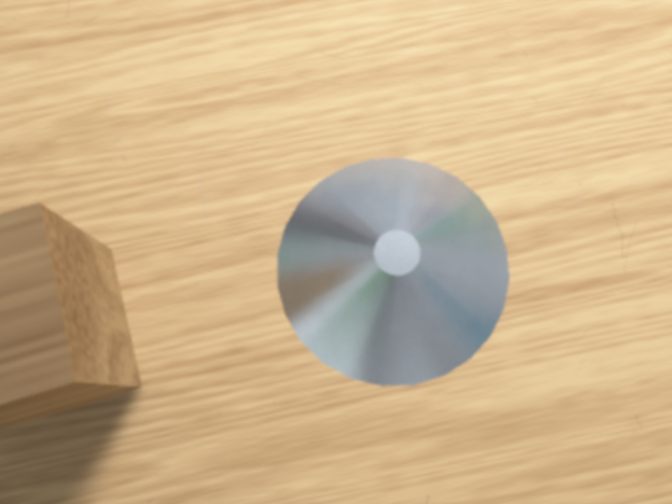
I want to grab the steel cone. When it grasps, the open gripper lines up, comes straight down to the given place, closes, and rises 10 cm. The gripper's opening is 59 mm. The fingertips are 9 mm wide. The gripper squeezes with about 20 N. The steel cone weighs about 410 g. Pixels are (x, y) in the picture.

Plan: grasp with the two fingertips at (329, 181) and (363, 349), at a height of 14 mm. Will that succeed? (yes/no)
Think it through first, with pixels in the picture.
Way in: clear.
The fingers overlap it by 6 mm from their tips.
They meet a corner or a slope.
That's too steep for friction to hold.
Answer: no
